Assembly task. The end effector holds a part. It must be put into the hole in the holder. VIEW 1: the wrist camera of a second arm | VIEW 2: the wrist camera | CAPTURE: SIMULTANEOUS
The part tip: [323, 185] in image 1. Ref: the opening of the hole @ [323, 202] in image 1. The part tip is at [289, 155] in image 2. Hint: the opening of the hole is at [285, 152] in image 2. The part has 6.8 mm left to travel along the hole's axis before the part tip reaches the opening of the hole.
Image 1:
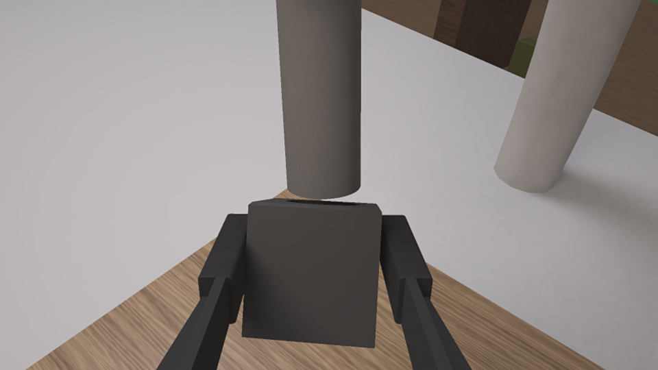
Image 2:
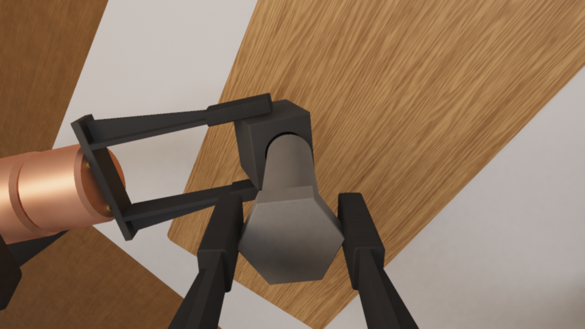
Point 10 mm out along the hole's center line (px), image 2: [291, 157]
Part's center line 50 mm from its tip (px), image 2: [289, 187]

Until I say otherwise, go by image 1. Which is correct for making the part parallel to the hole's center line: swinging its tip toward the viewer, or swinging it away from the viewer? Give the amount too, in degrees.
Toward, 20°

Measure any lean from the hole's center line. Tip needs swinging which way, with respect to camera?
Toward the camera.
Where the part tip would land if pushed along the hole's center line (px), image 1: [323, 202]

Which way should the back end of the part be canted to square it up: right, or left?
It should be canted right.

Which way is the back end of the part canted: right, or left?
It's canted left.
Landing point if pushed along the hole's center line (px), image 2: [285, 152]
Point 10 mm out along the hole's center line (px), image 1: [324, 177]
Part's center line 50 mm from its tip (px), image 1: [320, 51]
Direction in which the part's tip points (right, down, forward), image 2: [-0.01, -0.36, 0.93]
